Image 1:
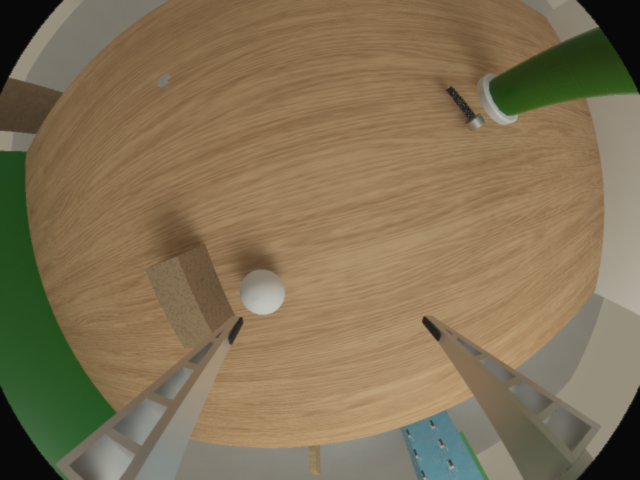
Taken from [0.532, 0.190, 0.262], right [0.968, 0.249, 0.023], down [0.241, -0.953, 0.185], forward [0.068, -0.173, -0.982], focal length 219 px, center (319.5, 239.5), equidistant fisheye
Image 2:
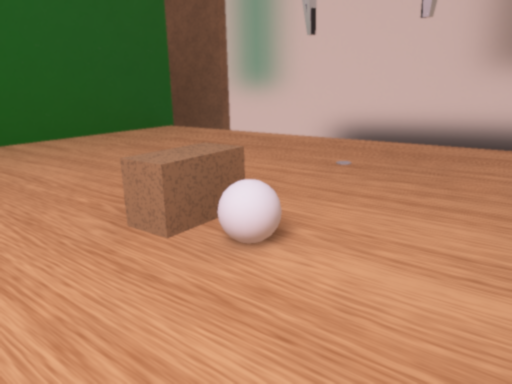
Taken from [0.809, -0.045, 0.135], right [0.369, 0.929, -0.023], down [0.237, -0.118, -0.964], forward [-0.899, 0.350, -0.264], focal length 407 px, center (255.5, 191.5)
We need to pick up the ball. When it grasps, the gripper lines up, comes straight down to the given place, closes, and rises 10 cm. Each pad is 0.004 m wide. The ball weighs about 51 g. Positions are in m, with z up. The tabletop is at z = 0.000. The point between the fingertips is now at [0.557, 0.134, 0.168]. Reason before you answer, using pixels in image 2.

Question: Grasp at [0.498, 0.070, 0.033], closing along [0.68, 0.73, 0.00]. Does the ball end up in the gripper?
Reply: Open fingertips: [199, 199] and [303, 209]
Their height above the table: 0.033 m
Way in: clear.
The fingers overlap it by 0.021 m from their tips.
Width at the pads: 0.052 m
Once gripped, the pads press on it about 10° from head-on.
Weight: about 51 g
Center of mass: [249, 211], 0.001 m horizontally from the middle of where it's gripped
The pads can hold that.
Answer: Yes.
